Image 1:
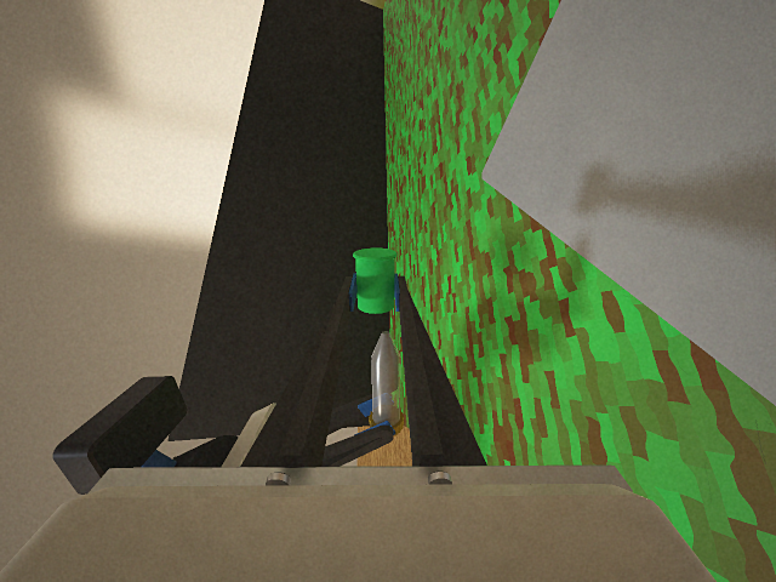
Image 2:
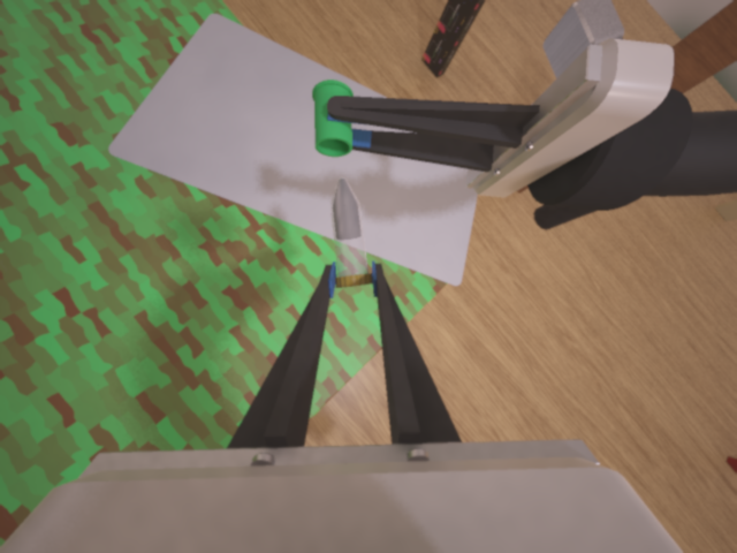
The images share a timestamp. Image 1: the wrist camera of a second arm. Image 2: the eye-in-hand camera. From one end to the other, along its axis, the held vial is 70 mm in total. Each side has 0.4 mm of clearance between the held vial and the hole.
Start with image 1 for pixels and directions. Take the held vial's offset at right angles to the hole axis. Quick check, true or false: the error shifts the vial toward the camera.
True
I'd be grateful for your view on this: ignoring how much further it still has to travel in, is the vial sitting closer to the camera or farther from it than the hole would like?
closer
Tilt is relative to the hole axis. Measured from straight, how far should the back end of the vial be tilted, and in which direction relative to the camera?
6°, away from the camera
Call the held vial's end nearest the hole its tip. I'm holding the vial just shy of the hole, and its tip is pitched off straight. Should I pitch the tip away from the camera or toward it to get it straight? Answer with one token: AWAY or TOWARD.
TOWARD
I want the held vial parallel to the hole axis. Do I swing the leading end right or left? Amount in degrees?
0°
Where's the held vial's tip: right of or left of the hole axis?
right
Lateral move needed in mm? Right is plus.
-6.0 mm
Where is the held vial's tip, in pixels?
[385, 332]
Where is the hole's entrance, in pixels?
[376, 305]
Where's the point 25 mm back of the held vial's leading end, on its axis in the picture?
[386, 367]
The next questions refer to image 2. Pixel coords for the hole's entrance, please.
[333, 148]
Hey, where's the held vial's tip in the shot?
[341, 178]
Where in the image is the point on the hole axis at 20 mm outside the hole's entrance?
[334, 179]
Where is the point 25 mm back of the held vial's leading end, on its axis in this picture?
[346, 216]
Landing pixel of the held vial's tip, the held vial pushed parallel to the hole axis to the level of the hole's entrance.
[341, 152]
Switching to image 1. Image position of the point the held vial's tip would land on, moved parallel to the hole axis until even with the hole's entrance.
[385, 308]
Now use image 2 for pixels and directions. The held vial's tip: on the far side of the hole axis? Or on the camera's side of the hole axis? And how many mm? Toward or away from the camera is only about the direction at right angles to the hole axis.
5.7 mm to the far side
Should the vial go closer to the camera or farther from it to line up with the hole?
Closer
